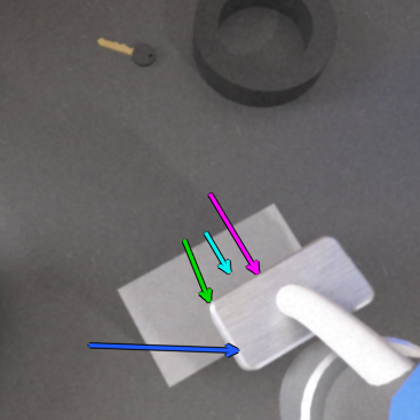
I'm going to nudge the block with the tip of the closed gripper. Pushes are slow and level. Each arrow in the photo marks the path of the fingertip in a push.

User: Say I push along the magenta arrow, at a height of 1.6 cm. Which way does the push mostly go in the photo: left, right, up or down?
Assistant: down

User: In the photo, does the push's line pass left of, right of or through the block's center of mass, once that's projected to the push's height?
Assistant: Right of it

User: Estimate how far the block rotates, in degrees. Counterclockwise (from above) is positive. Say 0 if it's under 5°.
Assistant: -31
